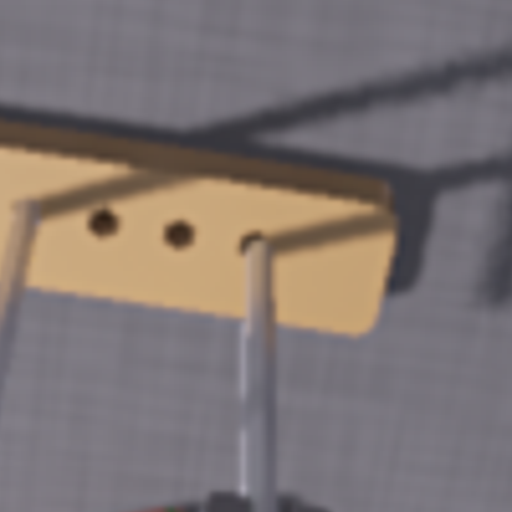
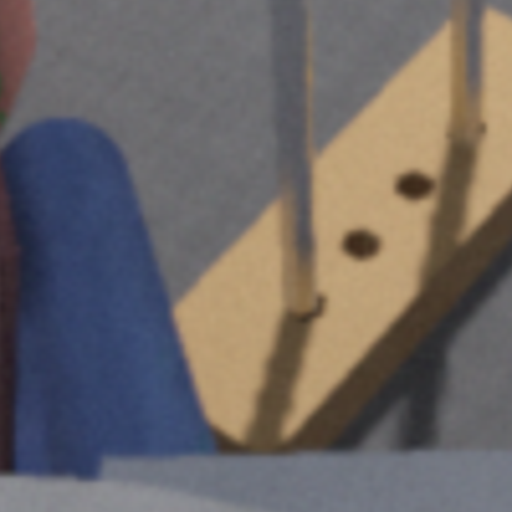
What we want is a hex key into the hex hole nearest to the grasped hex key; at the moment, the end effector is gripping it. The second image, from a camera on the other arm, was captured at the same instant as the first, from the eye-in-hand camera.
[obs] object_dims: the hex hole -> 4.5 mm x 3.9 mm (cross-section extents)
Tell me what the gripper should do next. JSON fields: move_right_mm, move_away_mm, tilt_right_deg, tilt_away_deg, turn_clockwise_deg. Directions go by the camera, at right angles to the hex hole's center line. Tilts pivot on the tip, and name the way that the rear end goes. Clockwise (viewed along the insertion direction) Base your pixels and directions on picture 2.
{"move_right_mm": 0.5, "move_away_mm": 0.5, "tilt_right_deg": 0, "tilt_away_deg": 0, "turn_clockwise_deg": -1}
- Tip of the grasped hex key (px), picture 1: (260, 251)
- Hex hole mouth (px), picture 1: (254, 246)
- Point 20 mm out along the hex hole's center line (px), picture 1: (254, 324)
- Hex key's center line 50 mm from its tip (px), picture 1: (259, 472)
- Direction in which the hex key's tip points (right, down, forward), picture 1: [-0.04, -0.56, 0.83]
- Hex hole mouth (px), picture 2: (305, 304)
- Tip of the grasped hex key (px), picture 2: (300, 301)
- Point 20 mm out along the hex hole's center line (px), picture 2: (300, 170)
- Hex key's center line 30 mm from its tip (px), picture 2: (292, 94)
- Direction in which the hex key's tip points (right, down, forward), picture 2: [0.10, 0.78, 0.61]
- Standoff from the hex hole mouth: 0.10 cm
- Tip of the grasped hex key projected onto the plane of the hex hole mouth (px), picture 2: (301, 308)
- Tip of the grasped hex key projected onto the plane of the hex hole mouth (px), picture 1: (260, 247)
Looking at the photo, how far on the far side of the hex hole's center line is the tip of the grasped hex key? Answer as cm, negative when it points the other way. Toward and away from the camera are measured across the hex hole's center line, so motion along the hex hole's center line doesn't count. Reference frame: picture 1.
0.02
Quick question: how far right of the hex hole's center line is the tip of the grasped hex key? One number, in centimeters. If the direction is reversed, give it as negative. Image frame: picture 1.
0.06
